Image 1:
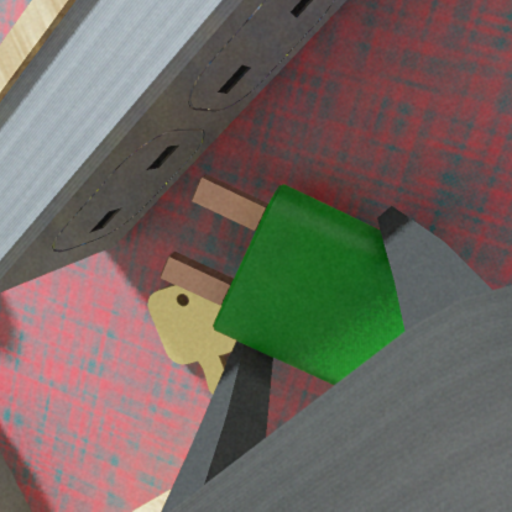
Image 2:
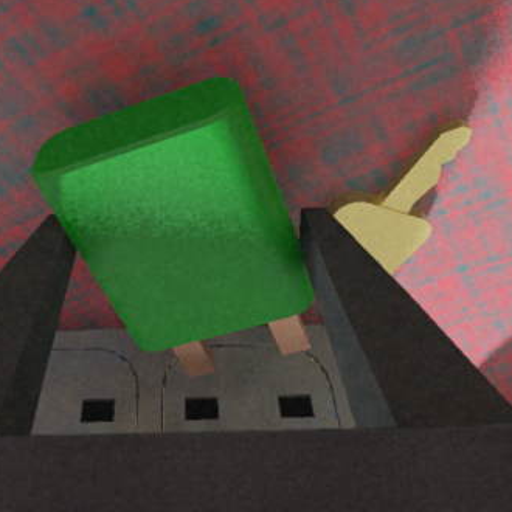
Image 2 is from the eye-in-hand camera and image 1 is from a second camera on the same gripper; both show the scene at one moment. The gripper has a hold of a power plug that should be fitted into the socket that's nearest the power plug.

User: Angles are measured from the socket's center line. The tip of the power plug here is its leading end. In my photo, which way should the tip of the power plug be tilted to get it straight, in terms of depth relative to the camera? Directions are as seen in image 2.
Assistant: Away from the camera

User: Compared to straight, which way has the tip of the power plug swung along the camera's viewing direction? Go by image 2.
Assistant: Toward the camera

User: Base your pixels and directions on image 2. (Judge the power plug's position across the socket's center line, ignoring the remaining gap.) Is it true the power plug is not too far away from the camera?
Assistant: No

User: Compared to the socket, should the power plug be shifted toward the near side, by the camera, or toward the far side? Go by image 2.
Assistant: Toward the near side, 5 mm.

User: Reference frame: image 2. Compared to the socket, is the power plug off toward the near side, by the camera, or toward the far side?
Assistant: Toward the far side, 5 mm.

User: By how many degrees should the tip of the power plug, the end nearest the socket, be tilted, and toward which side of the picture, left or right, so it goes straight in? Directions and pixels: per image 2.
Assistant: 22° to the left

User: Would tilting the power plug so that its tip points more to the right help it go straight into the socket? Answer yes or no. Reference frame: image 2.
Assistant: no

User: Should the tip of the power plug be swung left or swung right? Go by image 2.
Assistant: It should be swung left.

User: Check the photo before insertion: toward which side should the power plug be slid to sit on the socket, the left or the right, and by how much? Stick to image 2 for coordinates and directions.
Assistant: The right, 1 mm

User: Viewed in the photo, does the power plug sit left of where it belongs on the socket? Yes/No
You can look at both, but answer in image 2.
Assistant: Yes
